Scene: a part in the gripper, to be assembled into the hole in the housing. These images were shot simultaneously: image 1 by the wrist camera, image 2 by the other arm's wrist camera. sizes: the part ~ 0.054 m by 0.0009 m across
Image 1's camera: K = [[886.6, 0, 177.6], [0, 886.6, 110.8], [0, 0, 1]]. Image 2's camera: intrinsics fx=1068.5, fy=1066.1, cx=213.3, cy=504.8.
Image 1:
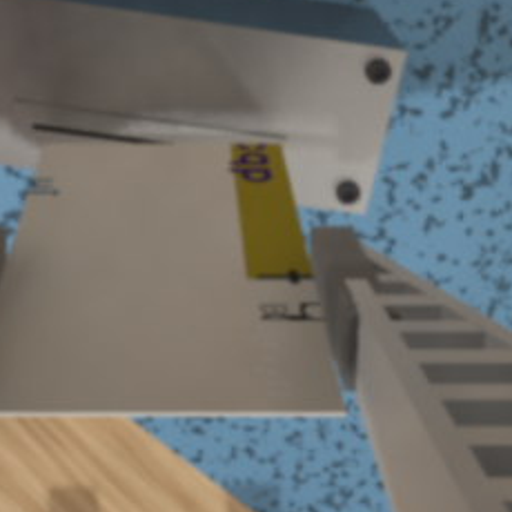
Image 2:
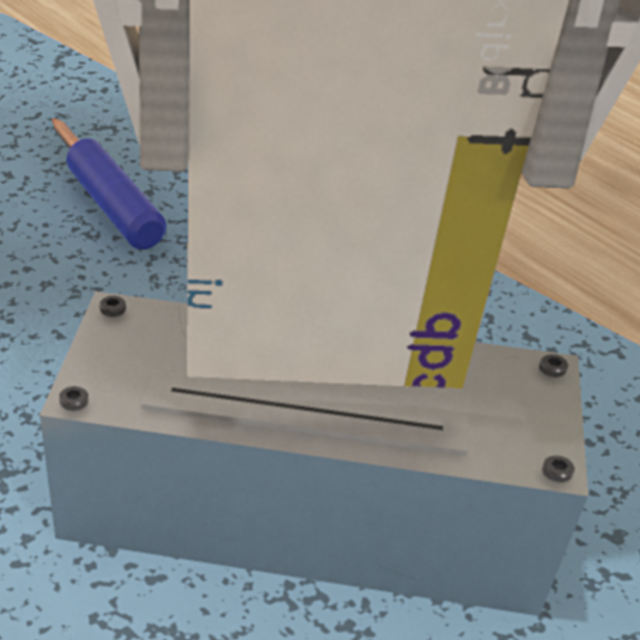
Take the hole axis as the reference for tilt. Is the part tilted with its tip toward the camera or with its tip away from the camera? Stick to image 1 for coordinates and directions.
It's tilted 2° with its tip toward the camera.

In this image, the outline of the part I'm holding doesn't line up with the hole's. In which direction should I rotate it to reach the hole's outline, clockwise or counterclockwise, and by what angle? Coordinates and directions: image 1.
Clockwise, 9°.

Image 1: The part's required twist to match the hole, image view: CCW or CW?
CW

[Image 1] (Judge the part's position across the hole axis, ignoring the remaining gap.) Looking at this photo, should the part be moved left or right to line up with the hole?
It should be moved left.

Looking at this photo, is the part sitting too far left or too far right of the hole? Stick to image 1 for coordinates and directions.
It's sitting too far right.

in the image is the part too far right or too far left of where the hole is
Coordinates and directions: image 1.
too far right

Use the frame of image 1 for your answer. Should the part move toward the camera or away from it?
away
